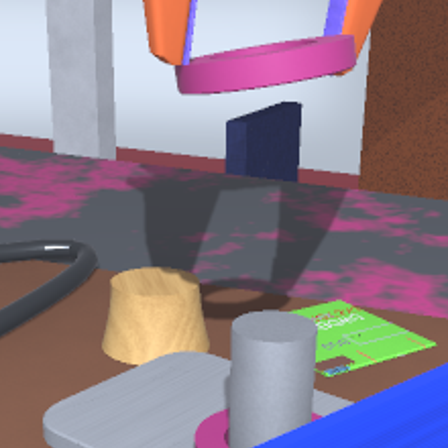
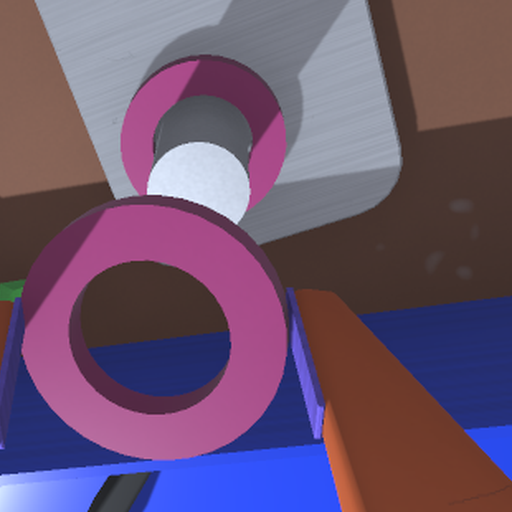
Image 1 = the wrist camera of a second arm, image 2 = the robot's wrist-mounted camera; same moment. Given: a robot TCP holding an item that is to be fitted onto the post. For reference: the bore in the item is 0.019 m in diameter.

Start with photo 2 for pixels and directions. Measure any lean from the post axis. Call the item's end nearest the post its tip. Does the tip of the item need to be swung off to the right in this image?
No.
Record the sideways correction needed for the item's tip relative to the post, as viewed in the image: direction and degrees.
Left, 8°
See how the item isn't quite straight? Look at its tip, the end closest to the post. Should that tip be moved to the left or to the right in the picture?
Left
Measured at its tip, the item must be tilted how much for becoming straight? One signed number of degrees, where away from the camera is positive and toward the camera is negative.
-7°
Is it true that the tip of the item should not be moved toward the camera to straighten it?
No
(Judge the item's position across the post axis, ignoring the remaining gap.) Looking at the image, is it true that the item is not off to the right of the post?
Yes
